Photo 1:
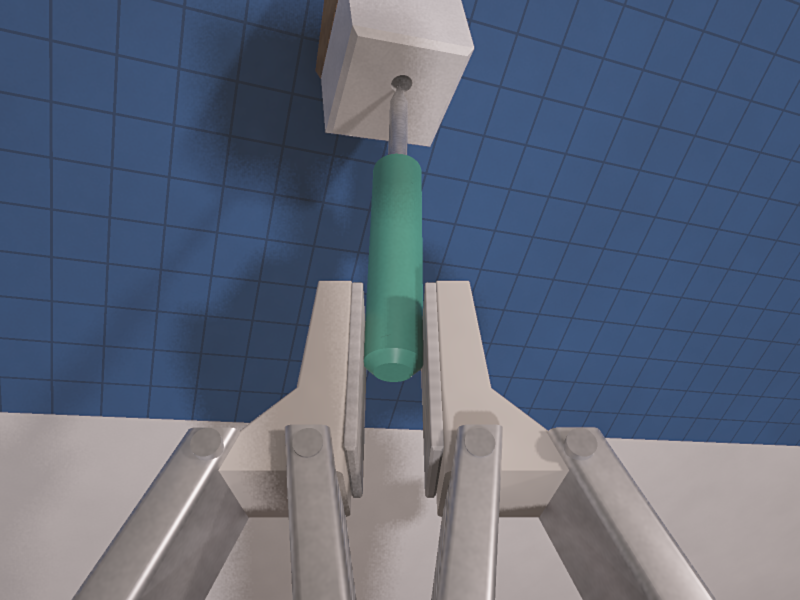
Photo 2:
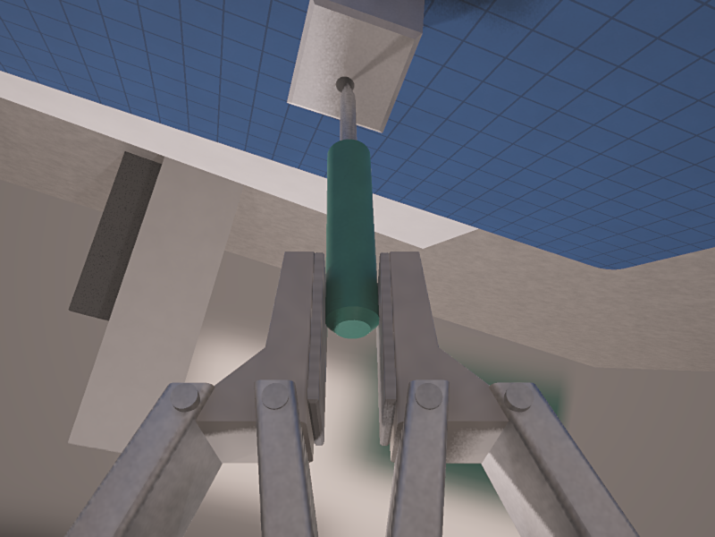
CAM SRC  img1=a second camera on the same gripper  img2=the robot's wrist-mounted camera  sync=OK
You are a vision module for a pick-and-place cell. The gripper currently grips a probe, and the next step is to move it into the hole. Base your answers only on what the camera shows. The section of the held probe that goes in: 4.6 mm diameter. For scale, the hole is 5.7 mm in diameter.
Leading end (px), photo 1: x=399, y=86
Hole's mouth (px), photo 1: x=401, y=83
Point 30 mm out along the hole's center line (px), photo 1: x=416, y=167
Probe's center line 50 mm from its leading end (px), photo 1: x=396, y=226
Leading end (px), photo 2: x=347, y=83
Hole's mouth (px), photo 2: x=345, y=85
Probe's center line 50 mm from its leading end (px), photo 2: x=349, y=202
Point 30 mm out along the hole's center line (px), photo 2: x=331, y=144
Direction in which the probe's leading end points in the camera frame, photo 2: [-0.02, -0.80, 0.60]
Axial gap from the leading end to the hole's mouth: 0 mm
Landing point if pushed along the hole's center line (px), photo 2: x=347, y=83
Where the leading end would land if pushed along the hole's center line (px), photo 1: x=399, y=86

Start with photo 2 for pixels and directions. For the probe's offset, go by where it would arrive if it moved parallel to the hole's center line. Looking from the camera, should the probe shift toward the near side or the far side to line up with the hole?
Far side

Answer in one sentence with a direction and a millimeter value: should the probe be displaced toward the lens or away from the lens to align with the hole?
It should be displaced 1 mm away from the lens.

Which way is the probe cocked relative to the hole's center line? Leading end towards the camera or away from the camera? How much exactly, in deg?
Towards, 2°

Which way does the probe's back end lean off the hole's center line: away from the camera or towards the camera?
Away

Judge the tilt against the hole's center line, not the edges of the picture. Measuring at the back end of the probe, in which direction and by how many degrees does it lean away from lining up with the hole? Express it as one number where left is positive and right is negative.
-8°

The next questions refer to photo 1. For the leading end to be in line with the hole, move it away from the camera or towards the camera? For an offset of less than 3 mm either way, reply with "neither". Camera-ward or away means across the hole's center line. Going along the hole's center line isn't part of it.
neither
